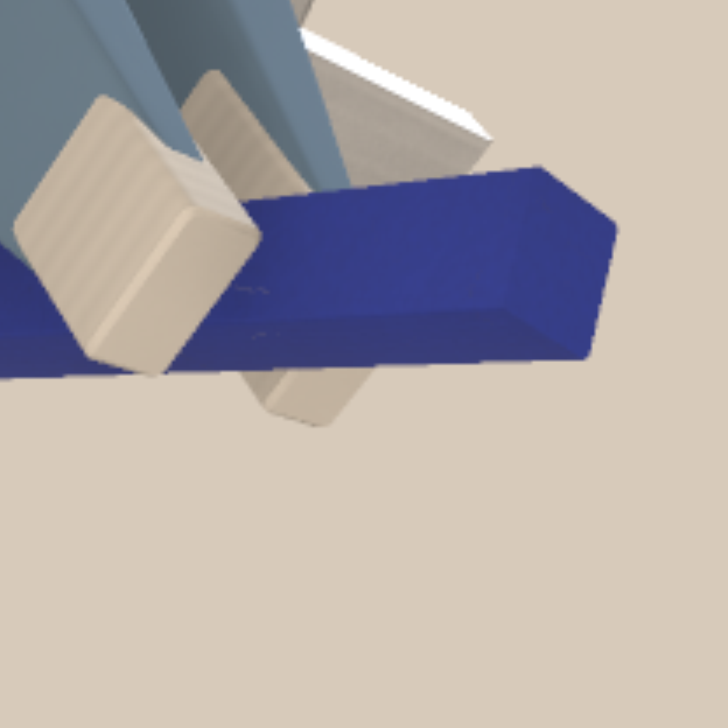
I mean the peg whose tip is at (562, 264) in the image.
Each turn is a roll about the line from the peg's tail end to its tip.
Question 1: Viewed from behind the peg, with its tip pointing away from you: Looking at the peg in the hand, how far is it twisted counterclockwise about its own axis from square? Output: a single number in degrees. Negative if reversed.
8
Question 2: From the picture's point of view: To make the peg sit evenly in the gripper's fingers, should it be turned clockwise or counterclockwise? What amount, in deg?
8 degrees counterclockwise
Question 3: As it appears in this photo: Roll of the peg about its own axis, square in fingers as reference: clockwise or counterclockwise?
clockwise
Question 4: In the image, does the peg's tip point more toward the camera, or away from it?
toward
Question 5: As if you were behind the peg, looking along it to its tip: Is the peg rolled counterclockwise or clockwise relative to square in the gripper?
counterclockwise
